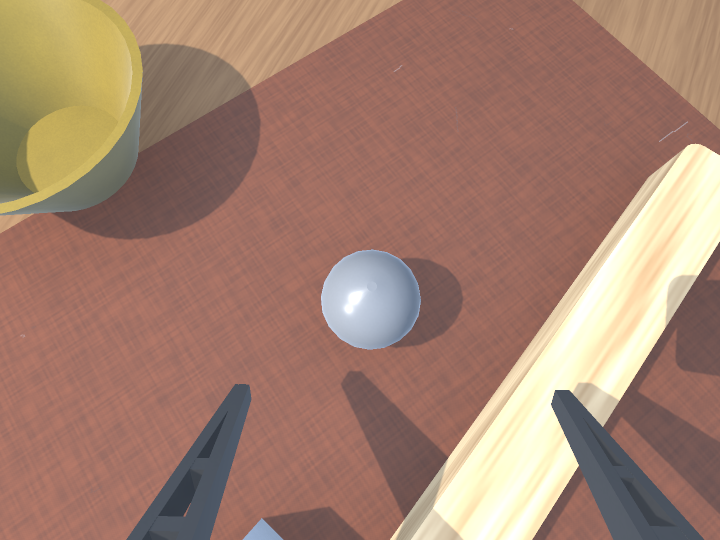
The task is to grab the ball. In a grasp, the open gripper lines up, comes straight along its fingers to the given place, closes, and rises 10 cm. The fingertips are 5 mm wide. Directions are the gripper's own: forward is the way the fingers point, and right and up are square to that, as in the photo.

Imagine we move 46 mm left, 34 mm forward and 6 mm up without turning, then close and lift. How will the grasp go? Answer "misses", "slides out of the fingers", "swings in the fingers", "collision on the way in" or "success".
collision on the way in

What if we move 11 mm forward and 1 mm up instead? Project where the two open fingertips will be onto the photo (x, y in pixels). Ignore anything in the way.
[258, 363] and [539, 368]
